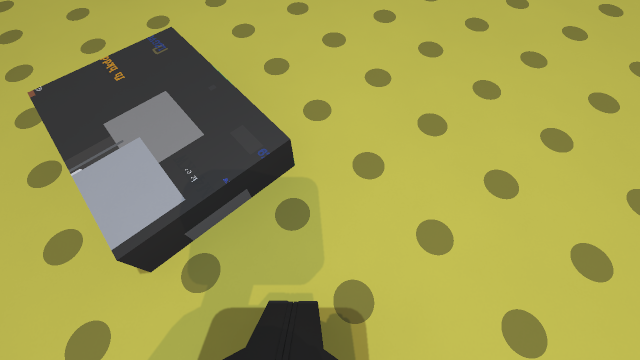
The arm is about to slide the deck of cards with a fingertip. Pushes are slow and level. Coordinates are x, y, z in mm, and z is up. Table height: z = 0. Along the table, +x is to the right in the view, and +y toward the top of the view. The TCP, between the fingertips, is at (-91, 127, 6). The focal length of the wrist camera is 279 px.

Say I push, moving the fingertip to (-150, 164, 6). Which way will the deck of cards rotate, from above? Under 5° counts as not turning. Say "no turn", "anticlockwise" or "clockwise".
clockwise
